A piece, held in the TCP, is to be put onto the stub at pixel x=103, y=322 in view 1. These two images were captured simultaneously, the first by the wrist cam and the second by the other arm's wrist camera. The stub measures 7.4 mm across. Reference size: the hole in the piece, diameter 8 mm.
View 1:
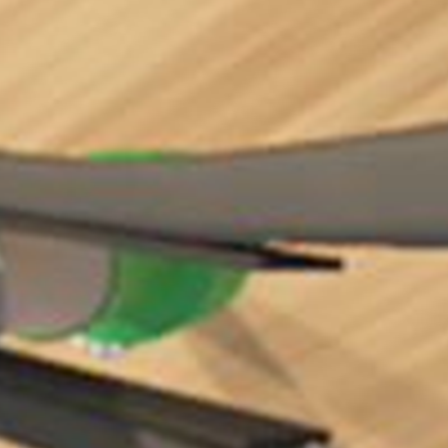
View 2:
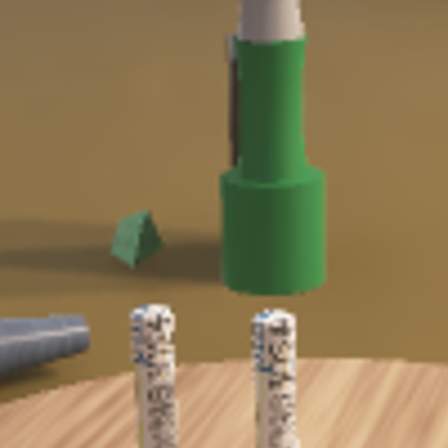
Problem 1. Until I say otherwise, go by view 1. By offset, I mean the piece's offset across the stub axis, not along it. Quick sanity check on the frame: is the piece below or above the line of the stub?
Above
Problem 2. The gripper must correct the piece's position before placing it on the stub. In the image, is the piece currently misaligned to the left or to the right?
To the right
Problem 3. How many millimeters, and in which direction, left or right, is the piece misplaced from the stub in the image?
8.5 mm, right
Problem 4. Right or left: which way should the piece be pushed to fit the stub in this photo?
It should be pushed to the left.
